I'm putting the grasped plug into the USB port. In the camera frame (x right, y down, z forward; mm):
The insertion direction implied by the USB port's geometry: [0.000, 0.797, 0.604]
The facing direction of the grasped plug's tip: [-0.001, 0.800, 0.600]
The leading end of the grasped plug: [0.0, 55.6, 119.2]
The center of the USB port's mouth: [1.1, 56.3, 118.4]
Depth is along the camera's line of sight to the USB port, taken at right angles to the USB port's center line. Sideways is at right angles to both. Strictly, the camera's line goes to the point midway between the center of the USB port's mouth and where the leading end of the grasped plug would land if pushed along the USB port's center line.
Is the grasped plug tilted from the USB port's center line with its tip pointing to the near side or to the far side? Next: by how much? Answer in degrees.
0.2 degrees to the near side
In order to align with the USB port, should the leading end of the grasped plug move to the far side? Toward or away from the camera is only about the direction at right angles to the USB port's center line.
no
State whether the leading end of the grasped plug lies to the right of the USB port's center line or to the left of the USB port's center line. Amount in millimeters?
1.1 mm left
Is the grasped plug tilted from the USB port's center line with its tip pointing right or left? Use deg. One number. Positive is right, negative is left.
0.0
